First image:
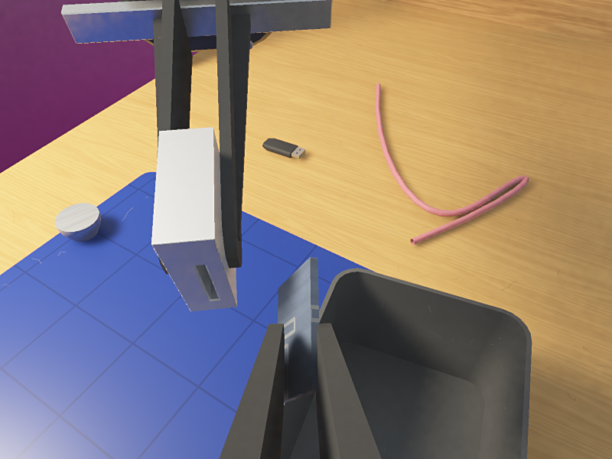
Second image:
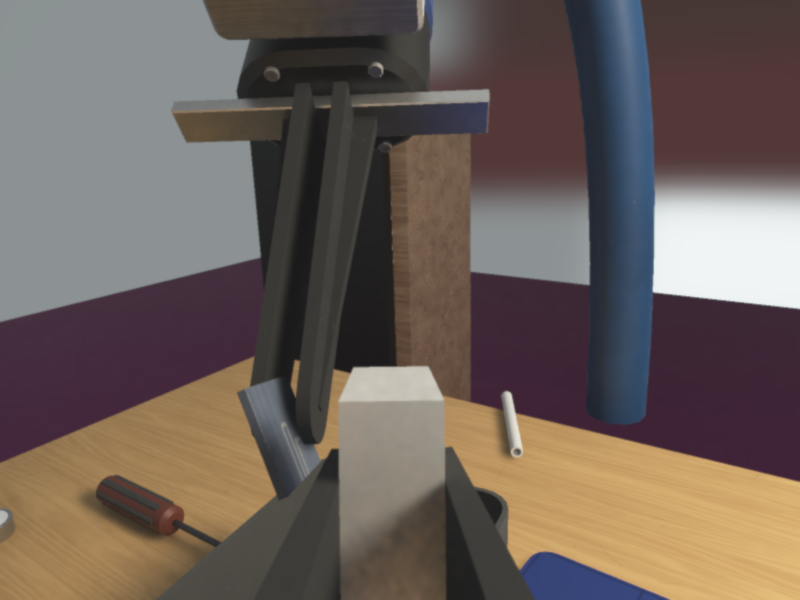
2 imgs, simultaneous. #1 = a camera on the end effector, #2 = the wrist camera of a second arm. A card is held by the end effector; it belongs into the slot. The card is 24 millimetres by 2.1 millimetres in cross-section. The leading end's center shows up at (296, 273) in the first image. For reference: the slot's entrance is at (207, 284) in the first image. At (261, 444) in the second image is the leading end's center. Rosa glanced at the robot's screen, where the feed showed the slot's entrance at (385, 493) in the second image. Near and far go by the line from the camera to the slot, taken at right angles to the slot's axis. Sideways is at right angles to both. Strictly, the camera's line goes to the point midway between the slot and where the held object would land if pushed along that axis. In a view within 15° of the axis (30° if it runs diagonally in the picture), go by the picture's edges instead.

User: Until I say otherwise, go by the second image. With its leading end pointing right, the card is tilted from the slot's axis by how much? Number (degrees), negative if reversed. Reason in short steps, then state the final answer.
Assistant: Leading end at (261, 444)
20 mm back along its center line: (287, 427)
If it were straight, that would be at (279, 422)
The difference has a component of 9.5 px right
At about 4.17 px/mm, that's 9.5 / 4.17 = 2.3 mm
Its tail end leans asin(2.3 / 20) = 7° that way, so its leading end points left
So: -7
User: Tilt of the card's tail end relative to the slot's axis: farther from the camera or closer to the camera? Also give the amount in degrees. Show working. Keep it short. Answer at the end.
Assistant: Leading end at (261, 444)
20 mm back along its center line: (287, 427)
If it were straight, that would be at (279, 422)
The difference has a component of 1.5 px farther from the camera
At about 4.14 px/mm, that's 1.5 / 4.14 = 0.4 mm
Its tail end leans asin(0.4 / 20) = 1° that way, so its leading end points closer to the camera
So: Farther, 1°
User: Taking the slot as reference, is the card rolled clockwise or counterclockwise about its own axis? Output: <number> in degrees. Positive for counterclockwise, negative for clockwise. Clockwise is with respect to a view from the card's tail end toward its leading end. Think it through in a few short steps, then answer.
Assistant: Across its leading end, its midline runs from (240, 390) to (283, 498)
Matched to the slot, that would run from (261, 386) to (261, 502)
So it's rolled about 22° clockwise
So: -22
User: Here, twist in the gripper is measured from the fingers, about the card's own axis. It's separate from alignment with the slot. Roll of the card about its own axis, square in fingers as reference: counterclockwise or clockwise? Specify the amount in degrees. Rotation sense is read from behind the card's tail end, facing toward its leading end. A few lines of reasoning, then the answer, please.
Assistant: Across its leading end, its midline runs from (240, 390) to (283, 498)
Square in the fingers, that would run from (261, 386) to (261, 502)
So it's rolled about 22° clockwise
So: Clockwise, 22°
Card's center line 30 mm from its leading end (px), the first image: (296, 389)
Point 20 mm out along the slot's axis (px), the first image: (208, 352)
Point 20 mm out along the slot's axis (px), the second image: (385, 464)
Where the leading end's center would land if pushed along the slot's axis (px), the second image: (258, 449)
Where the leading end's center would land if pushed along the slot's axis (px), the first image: (295, 261)
